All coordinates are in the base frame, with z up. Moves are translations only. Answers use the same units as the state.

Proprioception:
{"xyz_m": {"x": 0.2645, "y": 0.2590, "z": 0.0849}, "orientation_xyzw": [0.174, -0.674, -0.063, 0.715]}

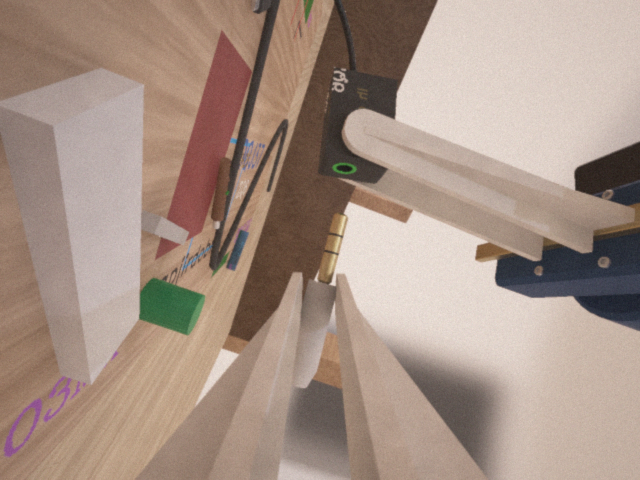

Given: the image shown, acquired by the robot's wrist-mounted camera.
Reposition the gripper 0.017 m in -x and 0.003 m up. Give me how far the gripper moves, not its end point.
{"x": -0.0170, "y": 0.0000, "z": 0.0030}
